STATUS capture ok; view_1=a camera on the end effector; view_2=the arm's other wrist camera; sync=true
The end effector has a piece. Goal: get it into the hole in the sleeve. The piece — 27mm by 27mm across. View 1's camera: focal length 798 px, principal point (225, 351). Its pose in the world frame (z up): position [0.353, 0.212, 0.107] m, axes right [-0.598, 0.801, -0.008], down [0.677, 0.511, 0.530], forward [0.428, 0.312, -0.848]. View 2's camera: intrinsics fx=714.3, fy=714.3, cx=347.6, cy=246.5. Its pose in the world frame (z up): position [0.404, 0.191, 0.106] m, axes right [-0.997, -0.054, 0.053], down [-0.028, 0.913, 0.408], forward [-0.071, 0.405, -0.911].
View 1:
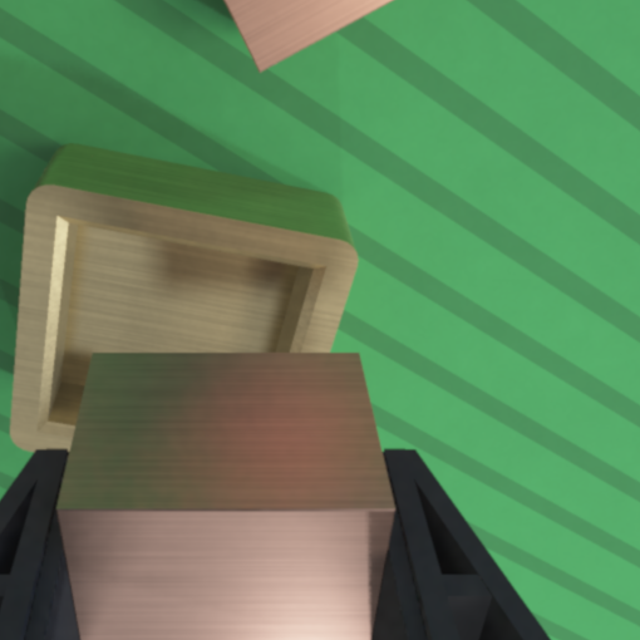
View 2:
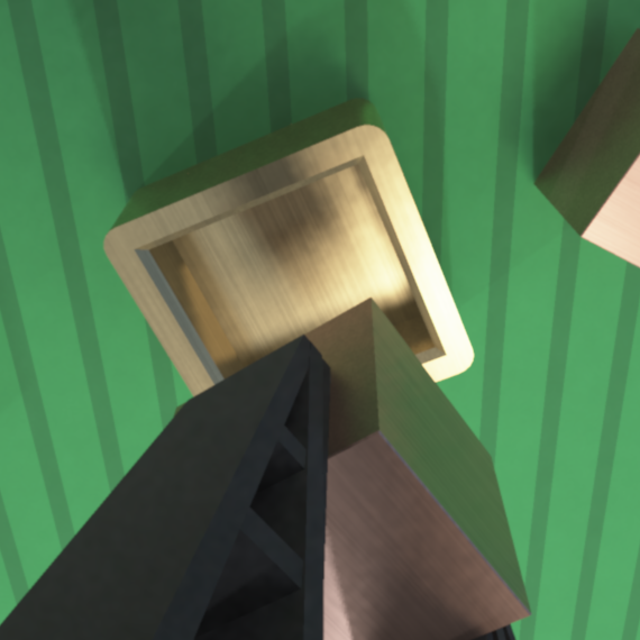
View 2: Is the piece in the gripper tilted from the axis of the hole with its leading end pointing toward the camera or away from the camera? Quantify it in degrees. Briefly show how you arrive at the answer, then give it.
If it were straight, the piece would be seen about 39° from end-on
It's seen about 41° from end-on
Its back end leans 41 - 39 = 2° away from the camera, so its leading end points toward the camera
=> toward, 2°
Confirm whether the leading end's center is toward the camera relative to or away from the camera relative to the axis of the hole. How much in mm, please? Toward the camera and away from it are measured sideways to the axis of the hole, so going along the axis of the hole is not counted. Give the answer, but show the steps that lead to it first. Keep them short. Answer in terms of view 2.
View 2: leading end at (337, 431), hole at (297, 304)
View 1: leading end at (225, 450), hole at (172, 354)
Let g be the gap along the axis, d the offset away from view 2's camera, and s the offset to the right in view 2
s ≈ 4.7 mm
In view 2 it looks 15.0 mm out along the axis: 0.48 g + 0.88 d - 0.04 s = 15.0
In view 1 it looks 7.2 mm across the axis (right is positive): 0.9 d + 0.43 s = 7.2
Solving: g = 21.1 mm, d = 5.8 mm
=> away, 5.8 mm
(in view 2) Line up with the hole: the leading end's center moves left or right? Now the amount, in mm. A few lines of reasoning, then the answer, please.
Leading end at (337, 431), hole at (297, 304)
Gap along the axis ≈ 21.2 mm
Pushed straight in, it lands at (331, 338)
Its miss has a component of 32.7 px right
Scale that way ≈ 6.92 px/mm
Offset = 32.7 / 6.92 = 4.7 mm
=> left, 4.7 mm
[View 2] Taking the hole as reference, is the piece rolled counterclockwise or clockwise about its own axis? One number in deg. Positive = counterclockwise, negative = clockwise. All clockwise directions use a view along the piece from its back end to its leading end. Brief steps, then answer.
Across its leading end, its midline runs from (246, 478) to (434, 380)
Matched to the hole, that would run from (235, 464) to (444, 397)
So it's rolled about 11° counterclockwise
=> +11
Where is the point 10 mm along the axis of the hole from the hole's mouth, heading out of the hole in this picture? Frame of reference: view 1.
(166, 397)
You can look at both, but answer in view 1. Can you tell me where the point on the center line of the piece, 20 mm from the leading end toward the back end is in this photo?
(225, 600)
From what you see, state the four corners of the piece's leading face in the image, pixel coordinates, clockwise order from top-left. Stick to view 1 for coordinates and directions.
(92, 352), (359, 352), (337, 532), (114, 532)
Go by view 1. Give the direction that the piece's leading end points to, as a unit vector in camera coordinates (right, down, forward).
[0.00, -0.58, 0.81]
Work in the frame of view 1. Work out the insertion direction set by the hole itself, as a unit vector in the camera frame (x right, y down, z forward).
[0.01, -0.53, 0.85]
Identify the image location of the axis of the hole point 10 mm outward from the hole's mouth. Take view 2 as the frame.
(297, 341)
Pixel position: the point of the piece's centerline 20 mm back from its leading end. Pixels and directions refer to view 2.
(334, 575)
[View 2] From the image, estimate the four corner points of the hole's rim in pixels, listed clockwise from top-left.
(146, 253), (358, 166), (436, 351), (246, 422)
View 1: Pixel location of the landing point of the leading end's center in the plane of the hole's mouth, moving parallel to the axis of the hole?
(227, 350)
